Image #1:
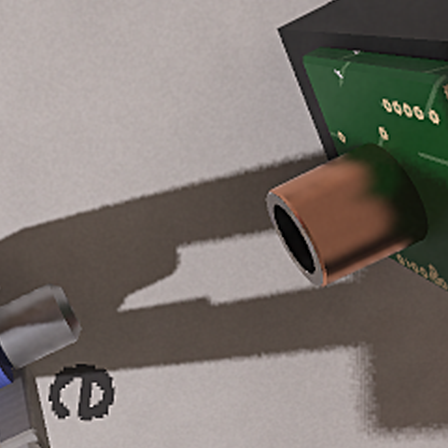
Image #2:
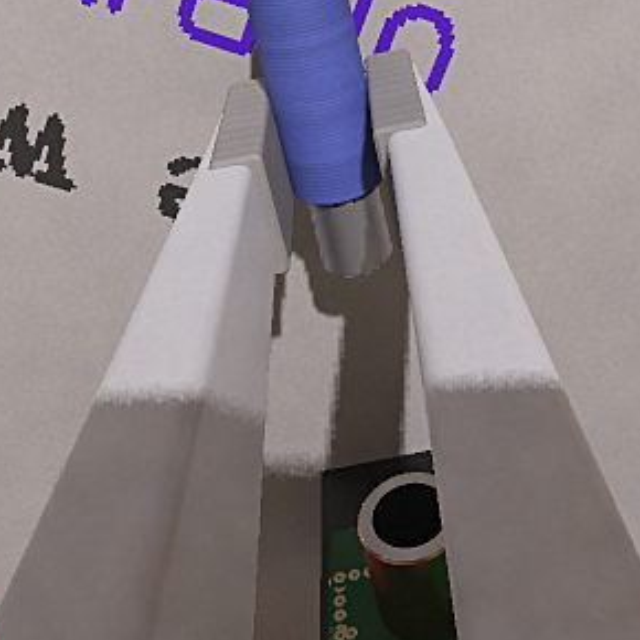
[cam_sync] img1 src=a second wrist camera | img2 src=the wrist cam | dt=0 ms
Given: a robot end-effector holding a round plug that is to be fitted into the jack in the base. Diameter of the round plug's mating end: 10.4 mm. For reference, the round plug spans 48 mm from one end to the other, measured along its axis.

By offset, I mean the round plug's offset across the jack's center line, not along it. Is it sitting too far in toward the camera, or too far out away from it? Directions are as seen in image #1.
Too far out away from it

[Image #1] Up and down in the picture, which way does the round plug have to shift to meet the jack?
Down

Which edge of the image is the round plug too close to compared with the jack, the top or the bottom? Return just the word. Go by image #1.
top

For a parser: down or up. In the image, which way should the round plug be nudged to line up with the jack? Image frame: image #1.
down
